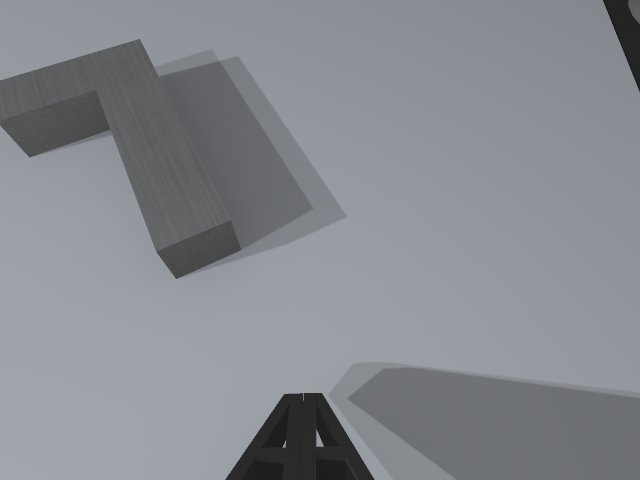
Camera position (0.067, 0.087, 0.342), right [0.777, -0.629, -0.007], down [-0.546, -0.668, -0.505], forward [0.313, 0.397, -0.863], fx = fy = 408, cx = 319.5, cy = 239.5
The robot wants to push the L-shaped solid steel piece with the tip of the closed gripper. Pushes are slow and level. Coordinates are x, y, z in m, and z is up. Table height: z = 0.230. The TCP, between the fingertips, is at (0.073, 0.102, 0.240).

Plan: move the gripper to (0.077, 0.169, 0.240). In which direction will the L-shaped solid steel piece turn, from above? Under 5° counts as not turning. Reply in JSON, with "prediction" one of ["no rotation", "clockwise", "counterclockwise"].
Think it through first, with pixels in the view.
The push goes from (303, 404) to (177, 211).
In the view, it goes mostly up.
The center of mass is at (129, 134).
The push's line passes through the center of mass.
Pushing up, through the center of mass, slides it with almost no turn.
Answer: {"prediction": "no rotation"}
